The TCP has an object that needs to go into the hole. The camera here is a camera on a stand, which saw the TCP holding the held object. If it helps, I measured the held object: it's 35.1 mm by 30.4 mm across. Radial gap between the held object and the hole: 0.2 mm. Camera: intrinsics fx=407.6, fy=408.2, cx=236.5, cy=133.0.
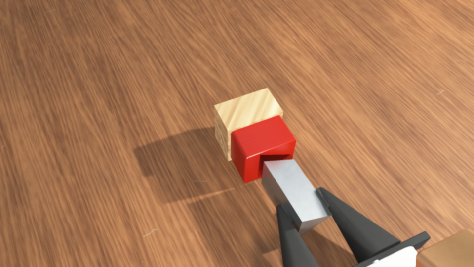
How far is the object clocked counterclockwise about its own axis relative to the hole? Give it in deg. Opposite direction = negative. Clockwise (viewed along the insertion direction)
0
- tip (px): (273, 168)
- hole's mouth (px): (269, 162)
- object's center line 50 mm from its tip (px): (305, 218)
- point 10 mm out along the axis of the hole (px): (275, 172)
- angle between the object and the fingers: 2°
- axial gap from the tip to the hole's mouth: 6.2 mm
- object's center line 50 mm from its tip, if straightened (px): (303, 219)
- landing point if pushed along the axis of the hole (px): (269, 162)
